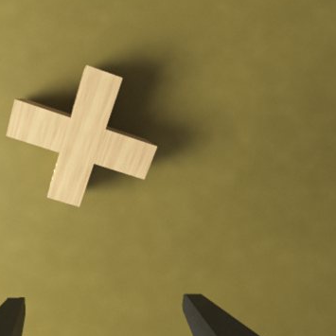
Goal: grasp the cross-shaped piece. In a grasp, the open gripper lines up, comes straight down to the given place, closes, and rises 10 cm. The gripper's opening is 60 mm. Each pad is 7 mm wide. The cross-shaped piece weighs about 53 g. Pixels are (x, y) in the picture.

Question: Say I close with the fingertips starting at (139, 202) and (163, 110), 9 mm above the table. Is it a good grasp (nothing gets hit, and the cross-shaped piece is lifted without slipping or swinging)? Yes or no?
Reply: No
